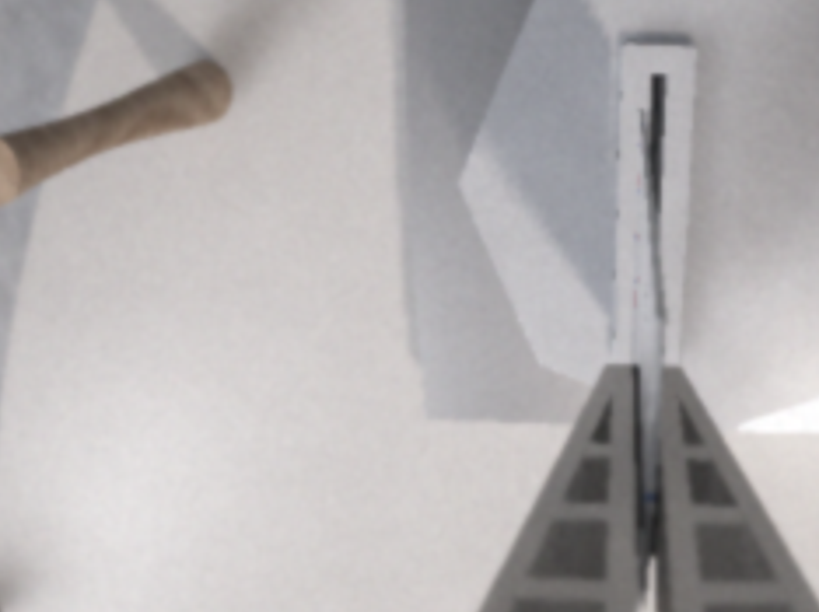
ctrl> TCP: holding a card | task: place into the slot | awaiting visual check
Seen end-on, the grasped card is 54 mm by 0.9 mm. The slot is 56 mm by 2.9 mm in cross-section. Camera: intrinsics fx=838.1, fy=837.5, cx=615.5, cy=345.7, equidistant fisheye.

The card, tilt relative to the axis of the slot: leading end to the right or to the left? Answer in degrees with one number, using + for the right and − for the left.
0

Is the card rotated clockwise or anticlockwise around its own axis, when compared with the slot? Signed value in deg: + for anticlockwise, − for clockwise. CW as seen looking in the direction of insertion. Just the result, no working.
0

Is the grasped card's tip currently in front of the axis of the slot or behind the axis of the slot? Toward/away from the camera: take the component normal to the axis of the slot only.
Behind

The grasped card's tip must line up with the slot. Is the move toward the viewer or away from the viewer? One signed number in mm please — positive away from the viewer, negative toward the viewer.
-3.6

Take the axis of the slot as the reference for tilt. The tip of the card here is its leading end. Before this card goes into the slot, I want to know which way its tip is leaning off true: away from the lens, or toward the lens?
Toward the lens

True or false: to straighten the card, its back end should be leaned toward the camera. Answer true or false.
true
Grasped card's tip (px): [636, 249]
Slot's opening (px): [653, 214]
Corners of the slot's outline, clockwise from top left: [651, 72], [666, 73], [654, 343], [640, 343]
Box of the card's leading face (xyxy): [629, 115, 644, 370]
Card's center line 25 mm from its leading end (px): [638, 305]
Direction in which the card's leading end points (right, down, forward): [0.01, -0.46, 0.89]
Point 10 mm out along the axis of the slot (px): [655, 228]

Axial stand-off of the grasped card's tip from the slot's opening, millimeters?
Hard to tell at this size: probably 0 to 15 mm. A closer look would help.
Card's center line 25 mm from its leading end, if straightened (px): [638, 298]
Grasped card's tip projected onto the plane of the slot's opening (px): [635, 233]
